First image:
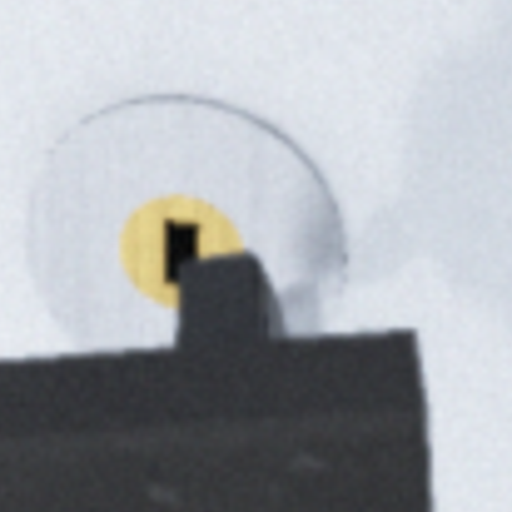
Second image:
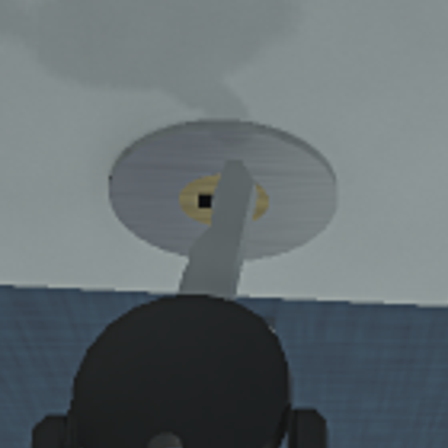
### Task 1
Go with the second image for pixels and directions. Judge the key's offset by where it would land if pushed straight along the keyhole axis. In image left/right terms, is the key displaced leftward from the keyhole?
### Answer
No

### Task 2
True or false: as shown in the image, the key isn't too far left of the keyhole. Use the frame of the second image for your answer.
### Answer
True

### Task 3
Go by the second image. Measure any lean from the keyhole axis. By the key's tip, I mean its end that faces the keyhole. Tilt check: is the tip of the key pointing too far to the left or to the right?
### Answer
right

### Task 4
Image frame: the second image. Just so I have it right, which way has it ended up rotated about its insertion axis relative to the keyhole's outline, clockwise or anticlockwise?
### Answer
Anticlockwise

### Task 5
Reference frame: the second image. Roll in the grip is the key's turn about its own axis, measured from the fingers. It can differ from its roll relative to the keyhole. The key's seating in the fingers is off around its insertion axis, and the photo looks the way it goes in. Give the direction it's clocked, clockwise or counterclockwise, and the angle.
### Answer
counterclockwise, 9°

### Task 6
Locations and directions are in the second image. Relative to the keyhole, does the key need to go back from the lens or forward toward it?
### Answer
Back from the lens, 12.2 mm.

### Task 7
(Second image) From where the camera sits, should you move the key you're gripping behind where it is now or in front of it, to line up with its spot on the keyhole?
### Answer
Behind

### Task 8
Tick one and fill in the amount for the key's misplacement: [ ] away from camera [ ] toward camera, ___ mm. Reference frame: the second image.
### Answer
Toward camera, 12.2 mm
